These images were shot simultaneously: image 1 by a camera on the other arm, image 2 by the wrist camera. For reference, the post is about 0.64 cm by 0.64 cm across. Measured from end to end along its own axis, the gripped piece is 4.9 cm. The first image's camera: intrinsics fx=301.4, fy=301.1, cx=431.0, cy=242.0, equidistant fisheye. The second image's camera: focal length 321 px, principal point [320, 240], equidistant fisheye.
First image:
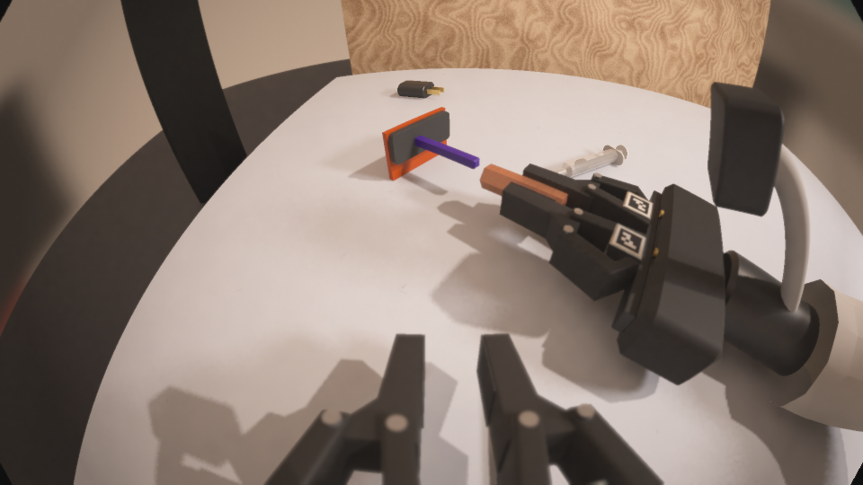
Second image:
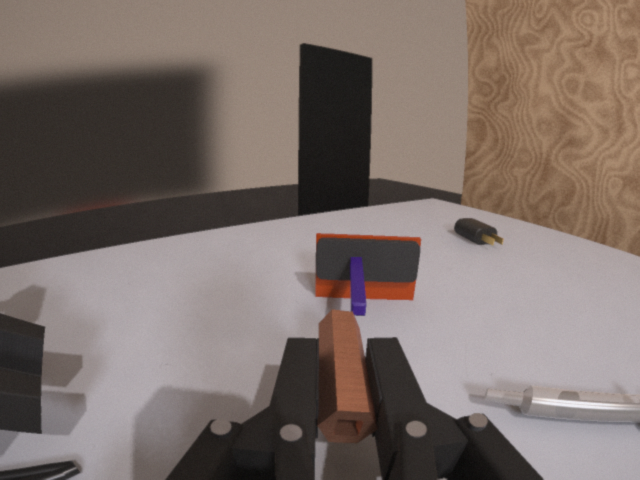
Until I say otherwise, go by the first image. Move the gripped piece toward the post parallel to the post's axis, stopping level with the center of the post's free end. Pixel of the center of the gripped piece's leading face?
[470, 168]

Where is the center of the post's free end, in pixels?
[477, 164]

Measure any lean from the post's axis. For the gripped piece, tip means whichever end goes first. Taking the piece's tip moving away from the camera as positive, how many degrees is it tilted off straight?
-4°

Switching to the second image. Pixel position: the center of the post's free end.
[358, 310]

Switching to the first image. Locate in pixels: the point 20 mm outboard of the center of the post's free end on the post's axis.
[503, 175]

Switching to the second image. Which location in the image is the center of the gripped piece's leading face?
[339, 325]

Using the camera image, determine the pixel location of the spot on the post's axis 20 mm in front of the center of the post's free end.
[359, 338]

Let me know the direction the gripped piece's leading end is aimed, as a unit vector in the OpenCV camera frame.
[0.00, -0.32, 0.95]

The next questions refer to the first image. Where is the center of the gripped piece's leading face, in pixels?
[486, 175]

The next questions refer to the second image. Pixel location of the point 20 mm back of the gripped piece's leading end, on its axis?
[342, 358]

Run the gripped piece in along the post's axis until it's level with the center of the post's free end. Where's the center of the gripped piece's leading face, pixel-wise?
[340, 309]

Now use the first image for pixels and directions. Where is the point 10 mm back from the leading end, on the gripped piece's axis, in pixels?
[500, 181]

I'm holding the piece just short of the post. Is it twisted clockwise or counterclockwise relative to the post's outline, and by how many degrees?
Clockwise, 7 degrees.

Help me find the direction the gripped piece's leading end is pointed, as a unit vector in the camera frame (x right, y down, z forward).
[-0.77, -0.43, 0.47]

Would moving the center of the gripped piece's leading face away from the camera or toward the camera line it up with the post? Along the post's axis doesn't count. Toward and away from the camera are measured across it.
away

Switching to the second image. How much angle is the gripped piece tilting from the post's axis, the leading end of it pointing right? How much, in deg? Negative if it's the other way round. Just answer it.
-5

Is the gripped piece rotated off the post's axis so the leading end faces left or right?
left

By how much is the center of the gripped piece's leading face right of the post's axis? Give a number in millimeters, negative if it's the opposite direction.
-7.6

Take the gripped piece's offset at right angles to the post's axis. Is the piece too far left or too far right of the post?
left
